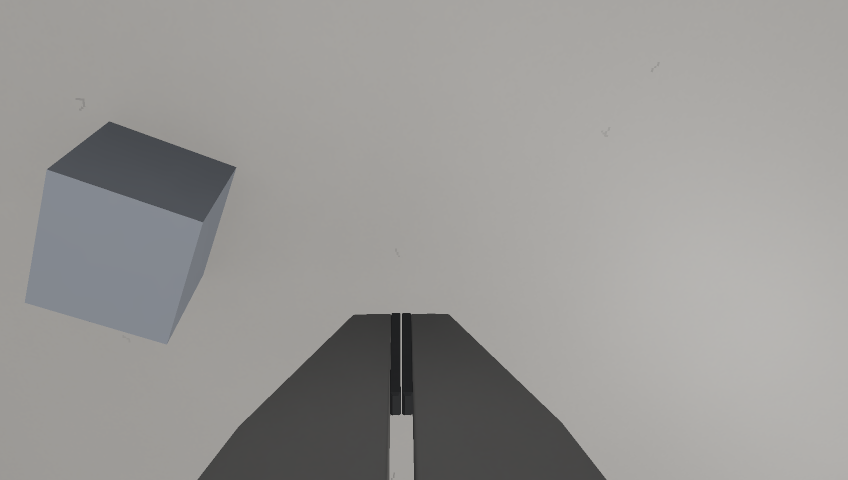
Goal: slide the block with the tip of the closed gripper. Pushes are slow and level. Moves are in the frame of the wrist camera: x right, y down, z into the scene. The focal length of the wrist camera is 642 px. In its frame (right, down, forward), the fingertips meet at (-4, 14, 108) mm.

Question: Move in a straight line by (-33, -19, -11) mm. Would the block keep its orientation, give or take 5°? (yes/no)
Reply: no

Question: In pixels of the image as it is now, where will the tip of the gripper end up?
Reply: (176, 206)

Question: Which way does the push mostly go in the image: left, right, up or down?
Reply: left

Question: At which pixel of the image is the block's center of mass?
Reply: (137, 230)
